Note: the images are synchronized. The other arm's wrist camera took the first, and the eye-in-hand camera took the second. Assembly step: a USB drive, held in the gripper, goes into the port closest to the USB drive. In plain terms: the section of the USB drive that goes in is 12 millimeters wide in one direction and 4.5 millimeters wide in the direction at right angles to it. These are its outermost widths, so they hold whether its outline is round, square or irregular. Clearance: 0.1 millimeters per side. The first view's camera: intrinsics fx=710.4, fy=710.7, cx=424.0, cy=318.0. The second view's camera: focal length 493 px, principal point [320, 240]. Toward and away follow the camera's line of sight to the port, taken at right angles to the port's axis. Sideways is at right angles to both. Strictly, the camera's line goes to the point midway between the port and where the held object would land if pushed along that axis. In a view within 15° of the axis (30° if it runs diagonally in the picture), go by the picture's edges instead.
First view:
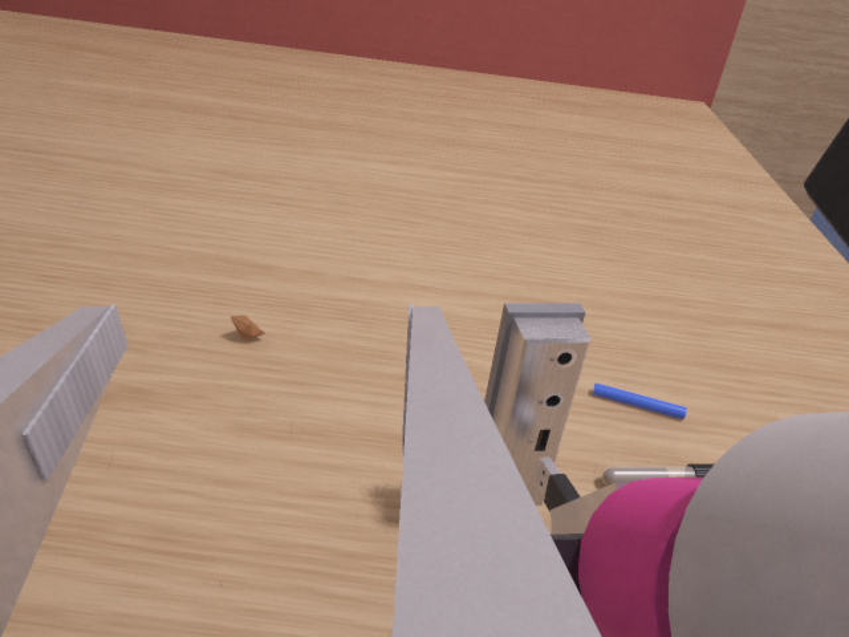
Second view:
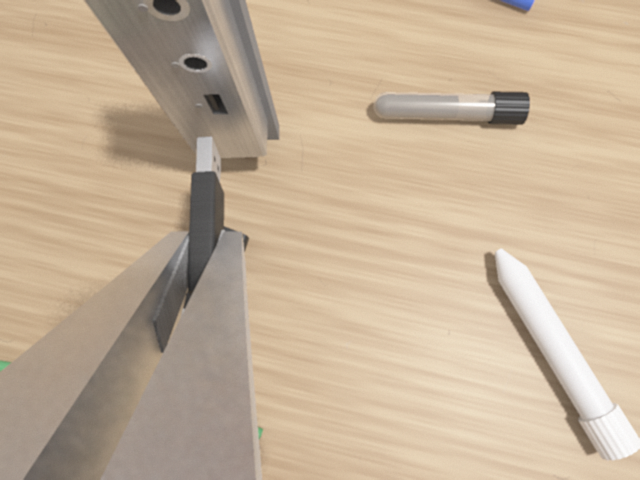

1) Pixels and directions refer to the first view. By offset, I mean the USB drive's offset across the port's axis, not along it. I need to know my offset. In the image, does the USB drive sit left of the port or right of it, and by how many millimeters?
Left of it, 4.7 mm
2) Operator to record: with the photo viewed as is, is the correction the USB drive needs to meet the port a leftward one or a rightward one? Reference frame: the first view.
Rightward
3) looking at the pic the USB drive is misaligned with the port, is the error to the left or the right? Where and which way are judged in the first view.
to the left
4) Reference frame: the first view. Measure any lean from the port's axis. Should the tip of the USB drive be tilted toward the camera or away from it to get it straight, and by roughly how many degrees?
Toward the camera, 7°
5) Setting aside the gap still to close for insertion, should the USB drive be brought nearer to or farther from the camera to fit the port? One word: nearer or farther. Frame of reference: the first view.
nearer
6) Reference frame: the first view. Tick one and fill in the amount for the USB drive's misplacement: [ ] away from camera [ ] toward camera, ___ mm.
Away from camera, 2.6 mm
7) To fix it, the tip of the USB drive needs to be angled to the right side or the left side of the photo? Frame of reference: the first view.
It needs to be angled to the right side.
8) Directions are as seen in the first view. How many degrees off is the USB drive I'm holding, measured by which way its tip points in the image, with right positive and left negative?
-7°
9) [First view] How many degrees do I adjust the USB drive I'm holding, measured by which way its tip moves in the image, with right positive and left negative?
7°
